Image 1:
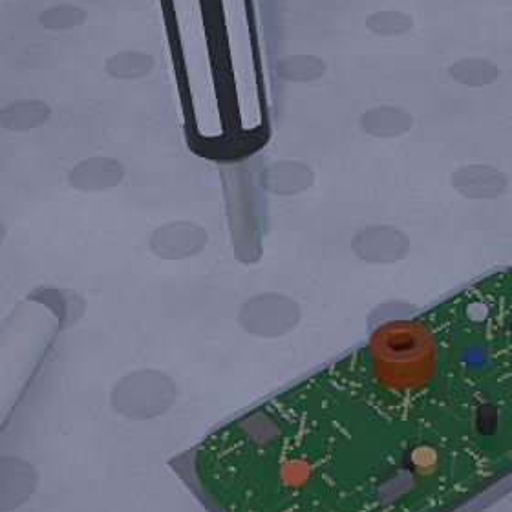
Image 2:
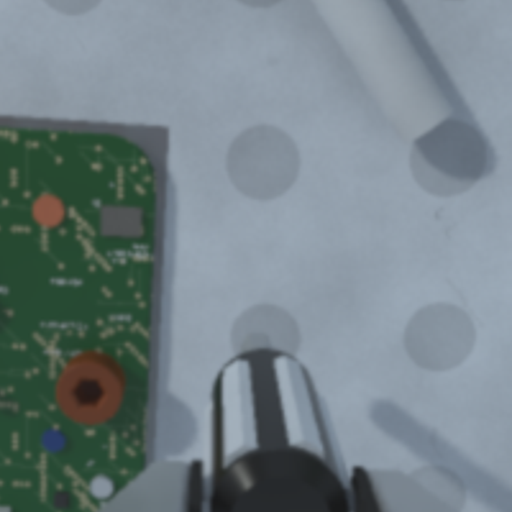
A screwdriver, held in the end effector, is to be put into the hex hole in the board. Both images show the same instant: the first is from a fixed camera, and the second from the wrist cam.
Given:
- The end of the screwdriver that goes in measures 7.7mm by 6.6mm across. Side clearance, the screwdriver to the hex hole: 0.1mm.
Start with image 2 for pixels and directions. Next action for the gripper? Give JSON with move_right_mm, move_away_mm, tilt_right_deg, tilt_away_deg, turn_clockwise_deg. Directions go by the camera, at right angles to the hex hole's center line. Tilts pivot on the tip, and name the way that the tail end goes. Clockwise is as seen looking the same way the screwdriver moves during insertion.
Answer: {"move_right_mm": -38.2, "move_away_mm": 22.5, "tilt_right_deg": 0, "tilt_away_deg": 0, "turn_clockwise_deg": 1}
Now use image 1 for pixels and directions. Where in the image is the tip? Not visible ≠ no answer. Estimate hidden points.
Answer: [249, 257]
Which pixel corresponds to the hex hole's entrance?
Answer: [401, 339]
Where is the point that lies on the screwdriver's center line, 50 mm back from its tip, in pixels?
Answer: [220, 86]
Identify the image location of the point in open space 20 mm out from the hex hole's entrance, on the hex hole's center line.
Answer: [398, 279]
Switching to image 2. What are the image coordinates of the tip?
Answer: [256, 346]
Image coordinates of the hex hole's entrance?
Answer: [88, 394]
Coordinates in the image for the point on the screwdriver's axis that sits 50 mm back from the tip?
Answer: [266, 422]
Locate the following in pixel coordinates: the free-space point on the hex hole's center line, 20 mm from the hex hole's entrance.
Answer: [78, 422]
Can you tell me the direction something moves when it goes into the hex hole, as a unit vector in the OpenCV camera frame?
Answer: [0.01, -0.34, 0.94]
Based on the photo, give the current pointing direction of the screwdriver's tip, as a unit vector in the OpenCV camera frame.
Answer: [0.01, -0.34, 0.94]
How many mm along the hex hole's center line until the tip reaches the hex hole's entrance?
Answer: 13.5 mm
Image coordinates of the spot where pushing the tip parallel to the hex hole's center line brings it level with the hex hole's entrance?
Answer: [254, 330]
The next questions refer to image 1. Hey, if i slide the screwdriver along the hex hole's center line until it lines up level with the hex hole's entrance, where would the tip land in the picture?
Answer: [256, 296]
